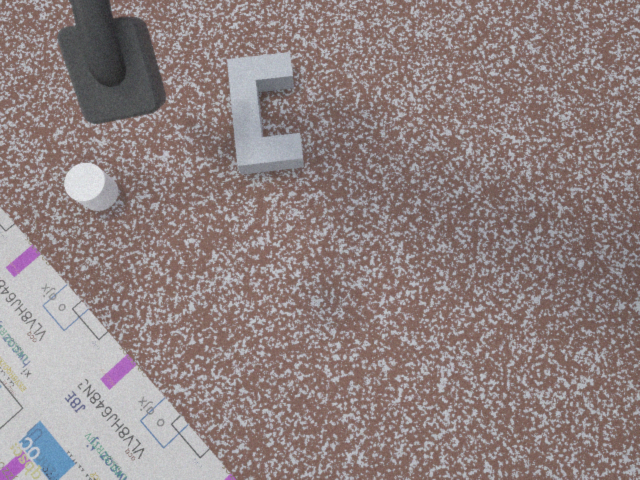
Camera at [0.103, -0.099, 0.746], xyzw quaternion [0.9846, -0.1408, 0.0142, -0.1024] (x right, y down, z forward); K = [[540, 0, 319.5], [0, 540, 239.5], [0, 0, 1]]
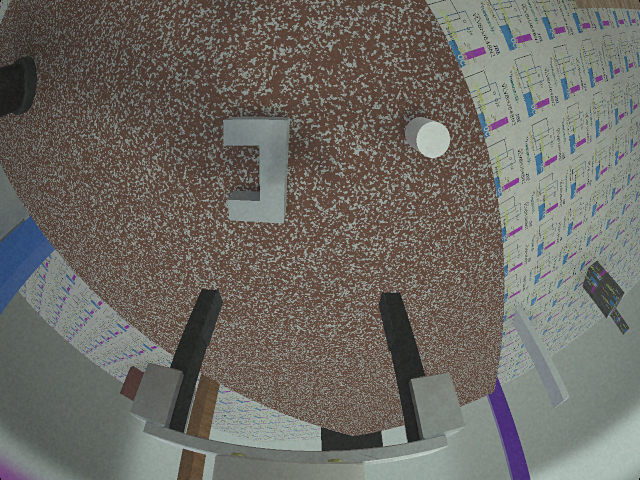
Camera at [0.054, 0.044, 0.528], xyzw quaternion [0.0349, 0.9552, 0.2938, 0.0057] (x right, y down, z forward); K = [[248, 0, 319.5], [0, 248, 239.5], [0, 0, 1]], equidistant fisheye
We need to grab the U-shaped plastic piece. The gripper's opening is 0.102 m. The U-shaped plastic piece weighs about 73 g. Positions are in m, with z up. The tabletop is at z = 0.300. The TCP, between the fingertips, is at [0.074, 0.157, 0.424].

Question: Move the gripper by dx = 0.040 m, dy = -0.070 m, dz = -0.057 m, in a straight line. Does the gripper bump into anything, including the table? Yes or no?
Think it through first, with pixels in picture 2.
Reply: Path of the gripper's tip: [298, 298] to [235, 165]
Height above the table: 0.124 m to 0.067 m
Nothing is in the way.
Answer: No

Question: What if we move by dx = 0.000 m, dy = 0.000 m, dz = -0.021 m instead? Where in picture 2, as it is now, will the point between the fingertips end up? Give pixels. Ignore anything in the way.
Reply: [300, 275]

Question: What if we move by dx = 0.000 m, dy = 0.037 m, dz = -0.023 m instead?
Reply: [306, 308]
